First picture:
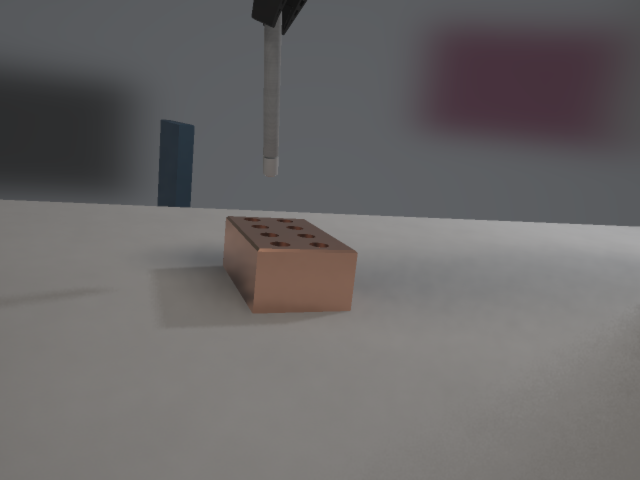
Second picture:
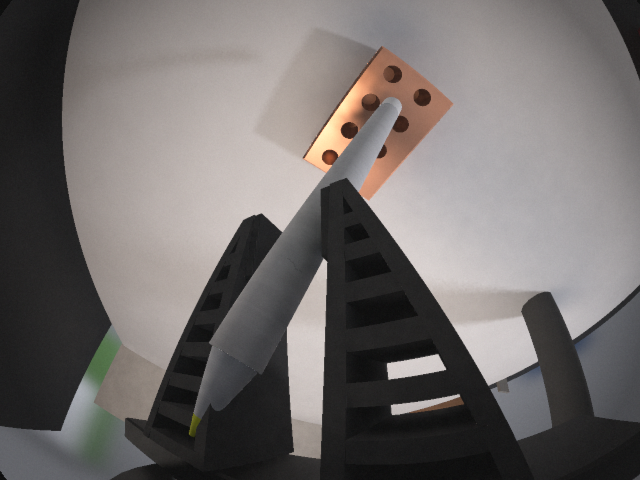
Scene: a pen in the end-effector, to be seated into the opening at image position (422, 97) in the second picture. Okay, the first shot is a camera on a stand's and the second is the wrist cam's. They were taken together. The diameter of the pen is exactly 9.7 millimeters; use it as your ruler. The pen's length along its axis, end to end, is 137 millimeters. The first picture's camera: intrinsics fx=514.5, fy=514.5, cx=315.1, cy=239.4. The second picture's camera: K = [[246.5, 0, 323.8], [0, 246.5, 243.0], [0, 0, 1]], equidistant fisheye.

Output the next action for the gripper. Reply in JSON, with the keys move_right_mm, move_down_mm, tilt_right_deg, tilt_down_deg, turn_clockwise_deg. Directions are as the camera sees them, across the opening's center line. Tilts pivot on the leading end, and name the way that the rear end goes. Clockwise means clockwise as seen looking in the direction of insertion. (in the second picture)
{"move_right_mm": 23.3, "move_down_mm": -4.2, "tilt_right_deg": 16, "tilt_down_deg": -10, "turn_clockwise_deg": 0}
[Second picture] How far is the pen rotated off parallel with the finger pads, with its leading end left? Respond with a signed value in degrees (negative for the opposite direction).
-19
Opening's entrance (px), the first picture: (284, 220)
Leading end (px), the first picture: (270, 174)
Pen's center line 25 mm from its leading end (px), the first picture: (271, 137)
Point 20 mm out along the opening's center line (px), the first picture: (287, 192)
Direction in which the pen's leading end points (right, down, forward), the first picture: [-0.06, 0.85, 0.52]
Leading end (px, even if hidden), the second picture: (392, 105)
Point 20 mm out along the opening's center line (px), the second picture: (430, 101)
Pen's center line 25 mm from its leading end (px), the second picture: (382, 120)
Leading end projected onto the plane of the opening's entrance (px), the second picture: (385, 98)
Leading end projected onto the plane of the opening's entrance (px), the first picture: (266, 224)
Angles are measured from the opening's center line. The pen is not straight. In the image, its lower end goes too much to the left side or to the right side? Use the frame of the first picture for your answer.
right
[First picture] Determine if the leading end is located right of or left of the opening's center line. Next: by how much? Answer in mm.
12.3 mm left
